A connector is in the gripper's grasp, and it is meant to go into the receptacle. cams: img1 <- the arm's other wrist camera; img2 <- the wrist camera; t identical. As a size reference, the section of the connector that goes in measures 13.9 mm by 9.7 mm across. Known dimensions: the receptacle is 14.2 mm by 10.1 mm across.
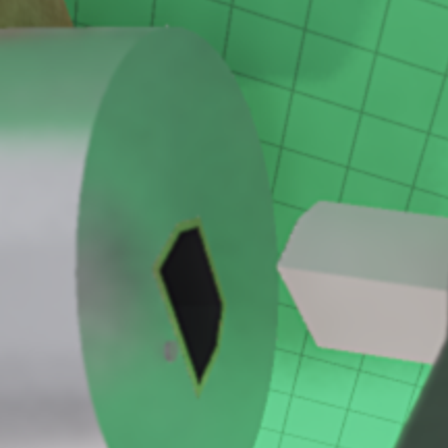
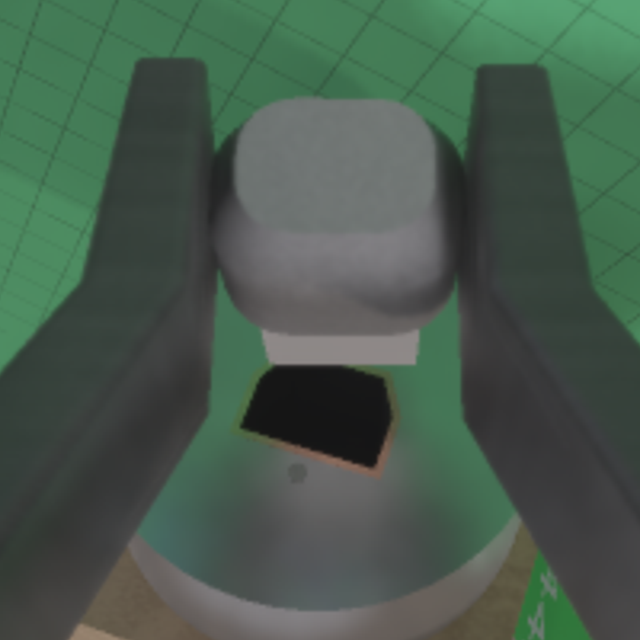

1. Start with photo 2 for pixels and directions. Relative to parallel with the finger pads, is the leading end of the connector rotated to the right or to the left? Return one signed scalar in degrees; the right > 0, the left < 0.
1
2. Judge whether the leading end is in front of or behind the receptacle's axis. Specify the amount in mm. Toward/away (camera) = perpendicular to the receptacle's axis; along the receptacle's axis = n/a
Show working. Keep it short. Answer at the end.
Photo 2: leading end at (342, 316), receptacle at (322, 406)
Photo 1: leading end at (313, 268), receptacle at (195, 297)
Let g be the gap along the axis, d the offset away from photo 2's camera, and s the offset to the right in photo 2
s ≈ 2.0 mm
In photo 2 it looks 8.6 mm out along the axis: 0.43 g + 0.91 d - 0.01 s = 8.6
In photo 1 it looks 11.1 mm out along the axis: 0.93 g + 0.21 d + 0.31 s = 11.1
Solving: g = 10.2 mm, d = 4.6 mm
Answer: 4.6 mm behind
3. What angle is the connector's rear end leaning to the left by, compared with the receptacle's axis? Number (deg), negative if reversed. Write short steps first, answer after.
Leading end at (342, 316)
30 mm back along its center line: (337, 197)
If it were straight, that would be at (346, 132)
The difference has a component of 9.2 px to the left
At about 12.89 px/mm, that's 9.2 / 12.89 = 0.7 mm
Its rear end leans asin(0.7 / 30) = 1° that way, so its leading end points to the right
Answer: 1
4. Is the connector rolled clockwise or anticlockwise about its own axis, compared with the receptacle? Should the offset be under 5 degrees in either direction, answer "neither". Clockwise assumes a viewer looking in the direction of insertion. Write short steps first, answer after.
Across its leading end, its midline runs from (270, 316) to (415, 317)
Matched to the receptacle, that would run from (274, 295) to (412, 337)
So it's rolled about 17° anticlockwise
Answer: anticlockwise
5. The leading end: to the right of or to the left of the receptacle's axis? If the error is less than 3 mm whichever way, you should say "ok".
ok
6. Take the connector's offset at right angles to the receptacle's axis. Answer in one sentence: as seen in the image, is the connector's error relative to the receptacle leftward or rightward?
Its error is rightward.
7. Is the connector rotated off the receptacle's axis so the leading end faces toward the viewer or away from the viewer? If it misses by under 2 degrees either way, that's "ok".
away
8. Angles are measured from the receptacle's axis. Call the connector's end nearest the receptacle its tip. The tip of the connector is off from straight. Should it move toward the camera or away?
toward
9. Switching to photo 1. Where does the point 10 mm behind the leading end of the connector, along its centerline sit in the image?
(408, 282)
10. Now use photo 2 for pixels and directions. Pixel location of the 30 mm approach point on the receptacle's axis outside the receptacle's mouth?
(321, 251)
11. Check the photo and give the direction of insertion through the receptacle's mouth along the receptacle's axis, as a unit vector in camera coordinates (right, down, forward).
[-0.03, 0.55, 0.83]
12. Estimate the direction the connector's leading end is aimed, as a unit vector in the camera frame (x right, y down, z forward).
[-0.01, 0.38, 0.92]
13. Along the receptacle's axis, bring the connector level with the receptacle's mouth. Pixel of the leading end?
(342, 364)
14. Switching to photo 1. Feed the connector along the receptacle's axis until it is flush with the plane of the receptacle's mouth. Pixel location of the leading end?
(212, 269)
